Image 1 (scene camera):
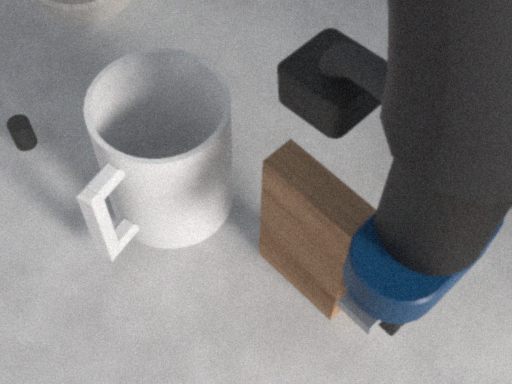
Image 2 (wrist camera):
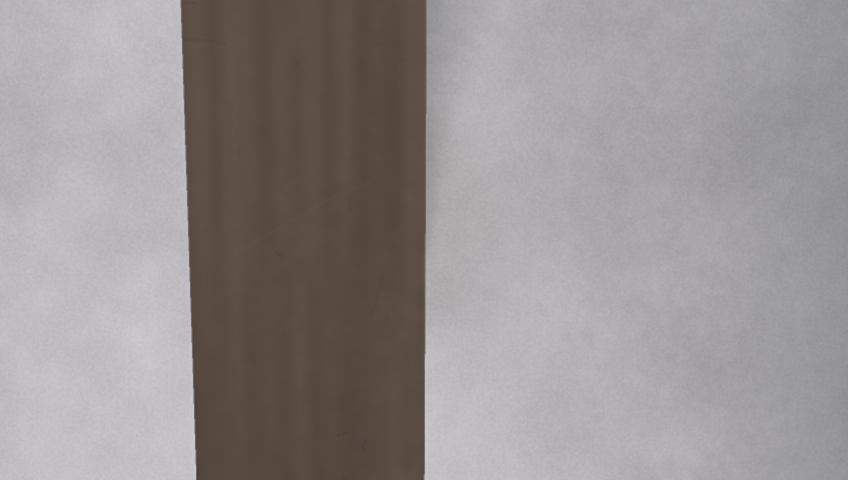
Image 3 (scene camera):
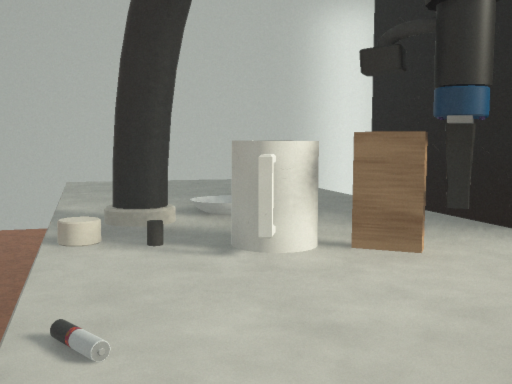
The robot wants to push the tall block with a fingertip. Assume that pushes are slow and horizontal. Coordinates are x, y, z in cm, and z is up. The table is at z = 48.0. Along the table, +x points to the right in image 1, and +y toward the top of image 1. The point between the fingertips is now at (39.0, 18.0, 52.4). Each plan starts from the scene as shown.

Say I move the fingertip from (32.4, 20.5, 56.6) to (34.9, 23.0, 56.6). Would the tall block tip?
Yes

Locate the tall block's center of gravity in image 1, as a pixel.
(311, 236)

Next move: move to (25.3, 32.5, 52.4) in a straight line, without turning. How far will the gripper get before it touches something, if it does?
About 1.8 cm

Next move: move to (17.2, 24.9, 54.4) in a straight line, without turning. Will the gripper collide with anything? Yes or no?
Yes
